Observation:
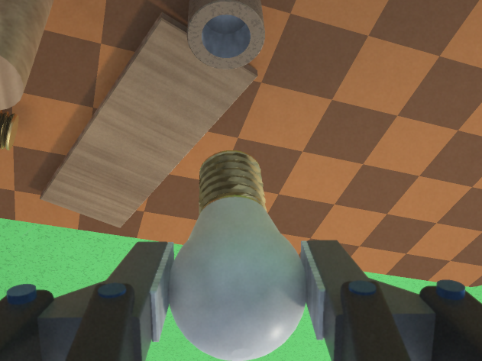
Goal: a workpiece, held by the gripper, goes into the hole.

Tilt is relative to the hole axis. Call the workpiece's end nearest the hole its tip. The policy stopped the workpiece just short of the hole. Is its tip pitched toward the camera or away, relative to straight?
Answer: Its tip is pitched away from the camera.
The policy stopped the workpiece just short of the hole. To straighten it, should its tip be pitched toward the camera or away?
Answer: Its tip should be pitched toward the camera.
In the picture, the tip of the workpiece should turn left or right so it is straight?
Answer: right
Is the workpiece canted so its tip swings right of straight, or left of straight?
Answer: Left
